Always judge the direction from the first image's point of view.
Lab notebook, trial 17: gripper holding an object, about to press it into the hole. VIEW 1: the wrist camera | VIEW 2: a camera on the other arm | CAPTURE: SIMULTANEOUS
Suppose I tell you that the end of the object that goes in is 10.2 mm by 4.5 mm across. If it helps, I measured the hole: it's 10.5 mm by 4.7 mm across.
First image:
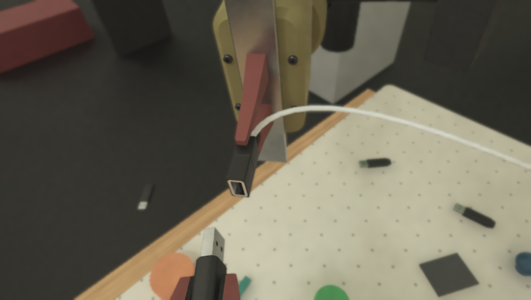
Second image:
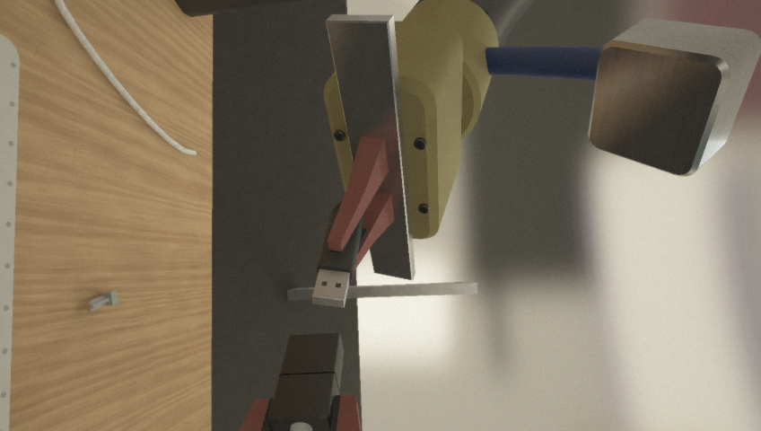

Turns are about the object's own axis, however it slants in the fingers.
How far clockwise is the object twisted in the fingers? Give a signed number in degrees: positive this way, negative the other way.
-10

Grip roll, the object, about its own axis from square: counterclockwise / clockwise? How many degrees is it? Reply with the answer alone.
Counterclockwise, 10 deg

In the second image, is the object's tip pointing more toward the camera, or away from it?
Toward
